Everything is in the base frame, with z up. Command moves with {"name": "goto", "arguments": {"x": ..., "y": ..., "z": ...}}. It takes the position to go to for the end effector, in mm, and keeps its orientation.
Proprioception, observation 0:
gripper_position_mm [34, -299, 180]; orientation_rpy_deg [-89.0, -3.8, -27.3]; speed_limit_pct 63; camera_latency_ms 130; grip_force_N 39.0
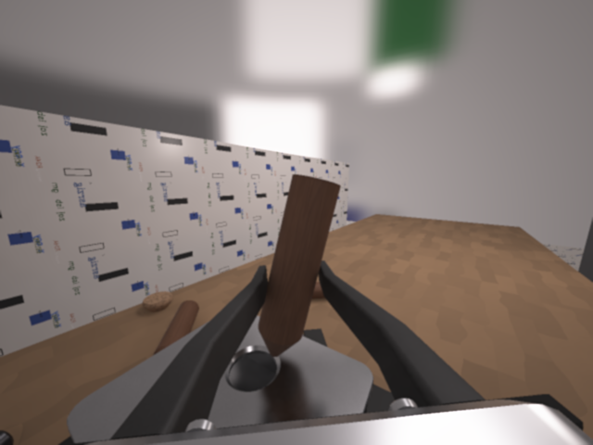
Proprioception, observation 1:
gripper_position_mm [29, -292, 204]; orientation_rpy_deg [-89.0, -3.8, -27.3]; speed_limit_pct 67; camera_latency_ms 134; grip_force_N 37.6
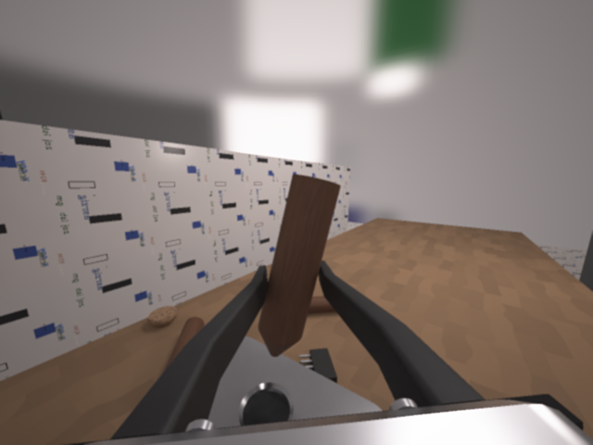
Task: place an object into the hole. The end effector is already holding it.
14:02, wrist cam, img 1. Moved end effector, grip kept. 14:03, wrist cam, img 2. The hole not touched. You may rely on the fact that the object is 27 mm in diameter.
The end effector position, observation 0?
[34, -299, 180]
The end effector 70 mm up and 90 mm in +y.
{"name": "goto", "arguments": {"x": 29, "y": -202, "z": 274}}
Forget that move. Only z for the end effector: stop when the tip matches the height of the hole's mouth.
{"name": "goto", "arguments": {"x": 29, "y": -292, "z": 178}}
